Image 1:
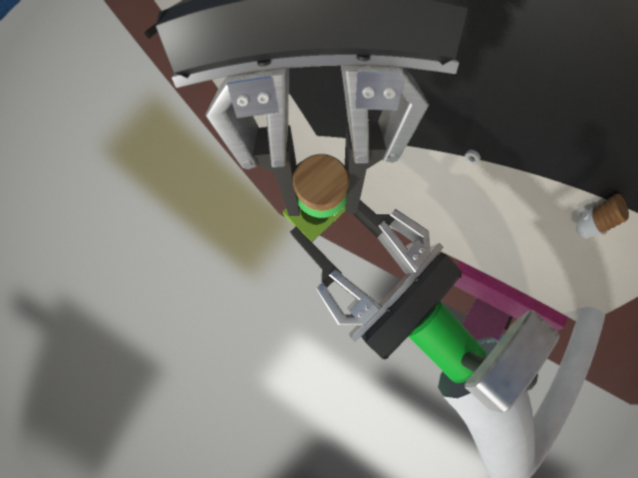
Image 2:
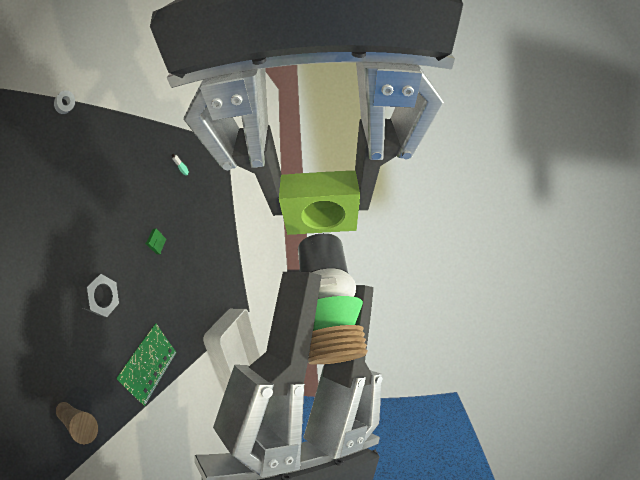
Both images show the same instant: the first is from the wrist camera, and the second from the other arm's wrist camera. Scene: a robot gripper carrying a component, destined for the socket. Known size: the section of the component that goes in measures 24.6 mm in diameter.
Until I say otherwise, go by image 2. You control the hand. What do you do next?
Swing the component's back end 5.3° left and 2.1° closer to the camera, pivoting on its leading end. Move the component 0.003 m right and 0.002 m farther from the camera. Then guide it straight in.
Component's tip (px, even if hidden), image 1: [322, 201]
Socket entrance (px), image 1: [316, 208]
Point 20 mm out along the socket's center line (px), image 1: [317, 203]
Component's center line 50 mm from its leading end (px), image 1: [321, 185]
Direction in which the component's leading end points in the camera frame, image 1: [0.03, 0.05, 1.00]
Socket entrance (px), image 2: [323, 216]
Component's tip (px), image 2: [319, 245]
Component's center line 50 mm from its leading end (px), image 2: [333, 335]
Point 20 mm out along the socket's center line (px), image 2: [324, 243]
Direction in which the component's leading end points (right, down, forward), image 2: [-0.13, -0.83, 0.54]
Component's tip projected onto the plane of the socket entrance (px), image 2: [318, 213]
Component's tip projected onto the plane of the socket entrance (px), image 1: [320, 208]
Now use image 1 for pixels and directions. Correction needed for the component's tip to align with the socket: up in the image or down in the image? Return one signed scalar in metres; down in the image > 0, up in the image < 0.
0.001
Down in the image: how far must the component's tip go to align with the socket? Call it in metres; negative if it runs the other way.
0.001
